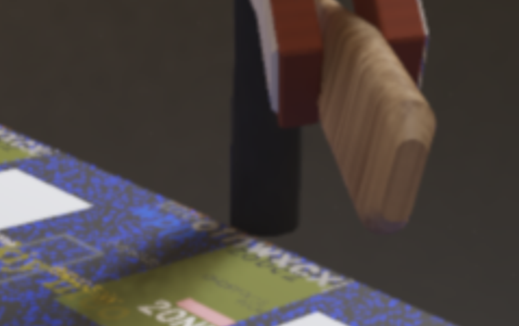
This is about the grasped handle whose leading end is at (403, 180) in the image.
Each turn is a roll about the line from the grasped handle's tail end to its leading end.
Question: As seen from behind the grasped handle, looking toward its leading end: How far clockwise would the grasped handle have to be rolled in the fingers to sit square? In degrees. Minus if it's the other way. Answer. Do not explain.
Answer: 19
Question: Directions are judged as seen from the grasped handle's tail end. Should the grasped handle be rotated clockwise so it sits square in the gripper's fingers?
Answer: yes
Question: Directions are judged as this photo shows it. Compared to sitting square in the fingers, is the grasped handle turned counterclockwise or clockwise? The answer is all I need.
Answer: clockwise
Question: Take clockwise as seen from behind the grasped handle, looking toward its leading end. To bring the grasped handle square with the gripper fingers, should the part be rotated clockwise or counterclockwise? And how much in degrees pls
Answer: clockwise, 19°
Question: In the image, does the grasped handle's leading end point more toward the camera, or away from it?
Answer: toward
